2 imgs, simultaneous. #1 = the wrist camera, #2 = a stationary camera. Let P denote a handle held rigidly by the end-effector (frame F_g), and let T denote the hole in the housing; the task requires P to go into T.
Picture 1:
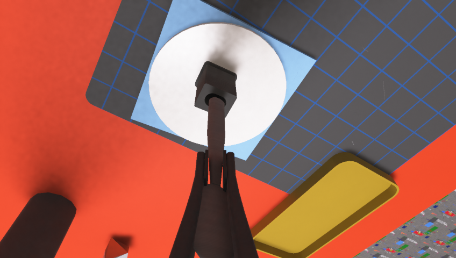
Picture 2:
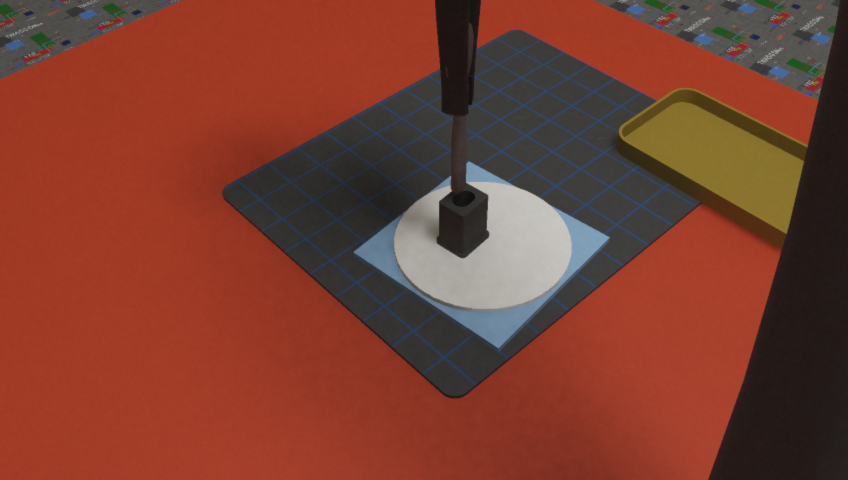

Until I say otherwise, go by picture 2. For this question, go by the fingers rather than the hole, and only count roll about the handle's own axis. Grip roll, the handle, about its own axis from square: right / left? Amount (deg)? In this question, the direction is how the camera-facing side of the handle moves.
24° left
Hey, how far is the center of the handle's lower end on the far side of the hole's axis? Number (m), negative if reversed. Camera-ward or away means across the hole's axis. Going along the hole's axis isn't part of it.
0.0020
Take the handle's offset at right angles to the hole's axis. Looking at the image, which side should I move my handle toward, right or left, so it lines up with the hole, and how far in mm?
Right, 3.9 mm
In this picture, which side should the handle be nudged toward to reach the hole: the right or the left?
It should be nudged toward the right.
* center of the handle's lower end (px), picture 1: (216, 100)
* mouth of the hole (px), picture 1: (215, 101)
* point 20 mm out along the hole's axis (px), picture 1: (215, 115)
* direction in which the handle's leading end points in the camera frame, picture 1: [-0.02, -0.58, 0.81]
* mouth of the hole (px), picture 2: (463, 198)
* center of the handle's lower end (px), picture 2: (458, 190)
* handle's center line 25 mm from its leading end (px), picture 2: (458, 162)
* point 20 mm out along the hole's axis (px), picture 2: (464, 176)
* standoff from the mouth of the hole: 0.0053 m
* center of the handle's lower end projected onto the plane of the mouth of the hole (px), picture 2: (458, 196)
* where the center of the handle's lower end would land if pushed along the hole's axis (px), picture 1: (216, 96)
